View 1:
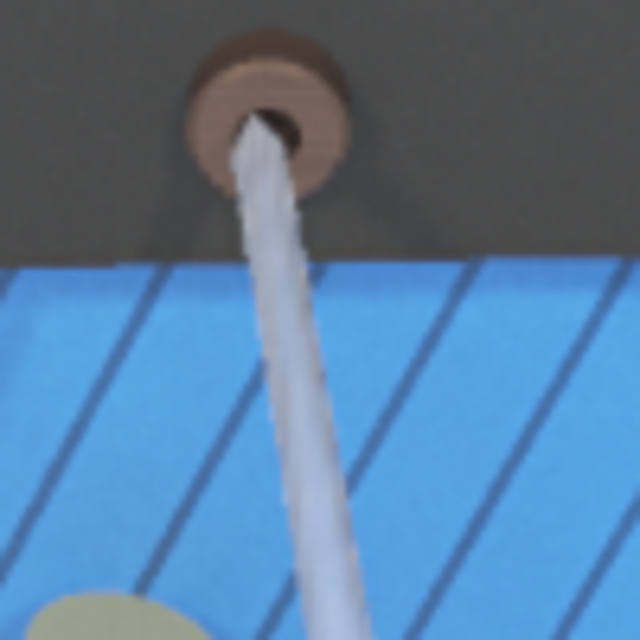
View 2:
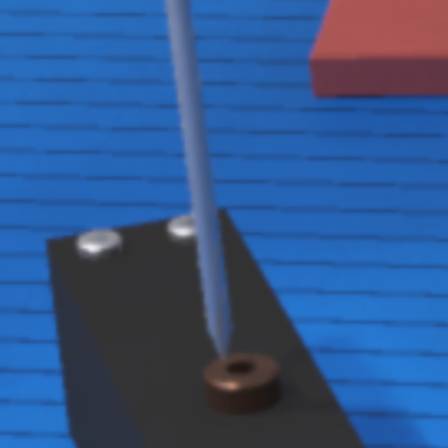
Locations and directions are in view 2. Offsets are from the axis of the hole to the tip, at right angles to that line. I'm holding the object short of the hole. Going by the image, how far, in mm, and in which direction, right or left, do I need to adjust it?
2 mm, right
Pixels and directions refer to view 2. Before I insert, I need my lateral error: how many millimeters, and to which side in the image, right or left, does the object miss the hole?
2 mm, left
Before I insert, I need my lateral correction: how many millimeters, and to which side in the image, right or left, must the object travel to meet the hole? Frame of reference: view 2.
2 mm, right
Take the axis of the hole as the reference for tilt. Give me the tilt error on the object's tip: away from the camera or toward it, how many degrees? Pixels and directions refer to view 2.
Toward the camera, 6°
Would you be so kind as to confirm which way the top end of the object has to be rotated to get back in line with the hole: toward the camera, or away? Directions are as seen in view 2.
Toward
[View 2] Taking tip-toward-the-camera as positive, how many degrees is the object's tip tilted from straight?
6 degrees
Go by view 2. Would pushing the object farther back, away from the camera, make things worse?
No
